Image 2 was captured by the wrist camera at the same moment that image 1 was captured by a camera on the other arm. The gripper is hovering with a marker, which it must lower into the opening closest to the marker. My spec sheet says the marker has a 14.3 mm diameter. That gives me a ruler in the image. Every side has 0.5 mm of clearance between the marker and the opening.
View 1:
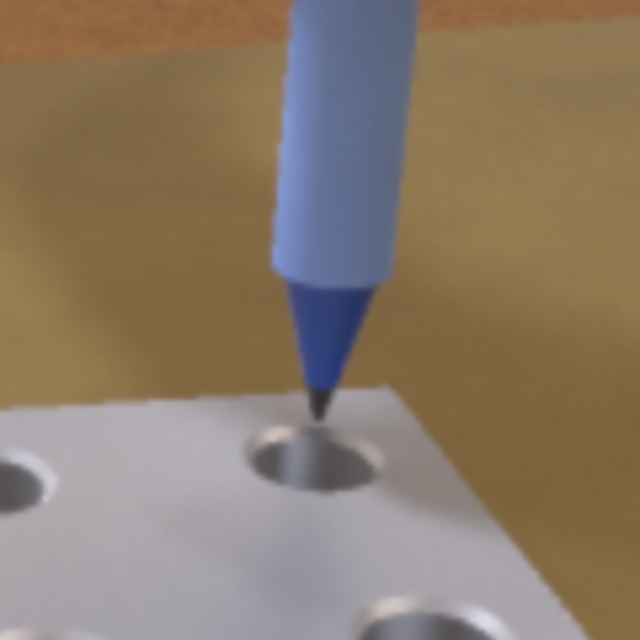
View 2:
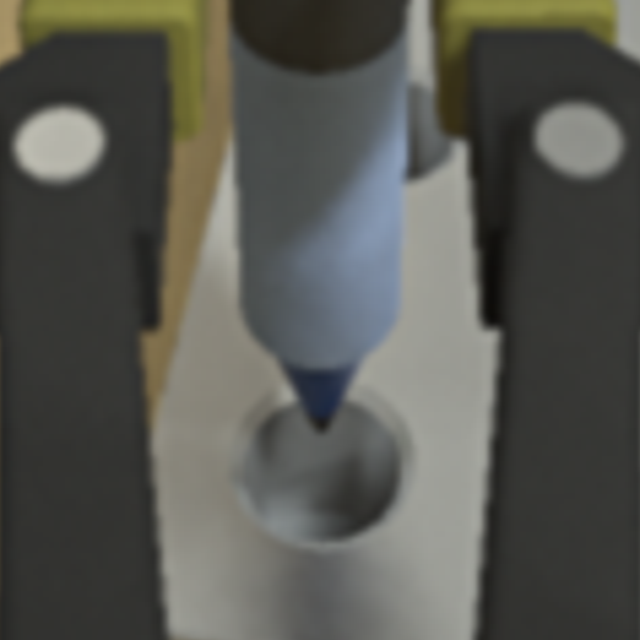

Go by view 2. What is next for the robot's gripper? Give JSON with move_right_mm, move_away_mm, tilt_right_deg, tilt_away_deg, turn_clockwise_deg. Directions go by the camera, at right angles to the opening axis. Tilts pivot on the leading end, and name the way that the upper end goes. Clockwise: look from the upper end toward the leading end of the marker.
{"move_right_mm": 0.2, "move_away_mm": 0.0, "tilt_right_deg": 0, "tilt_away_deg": 0, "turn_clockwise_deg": 0}
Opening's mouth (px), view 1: x=313, y=457
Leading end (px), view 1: x=318, y=418
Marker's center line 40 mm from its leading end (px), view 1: x=346, y=107
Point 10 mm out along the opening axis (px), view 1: x=320, y=384
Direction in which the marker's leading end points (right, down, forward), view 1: [-0.05, 0.93, 0.37]
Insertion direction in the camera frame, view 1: [-0.05, 0.93, 0.38]
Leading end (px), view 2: x=320, y=427
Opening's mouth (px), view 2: x=322, y=460
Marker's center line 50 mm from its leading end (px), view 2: x=319, y=69
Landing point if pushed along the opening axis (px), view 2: x=320, y=460
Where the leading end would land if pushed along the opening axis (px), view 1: x=314, y=457
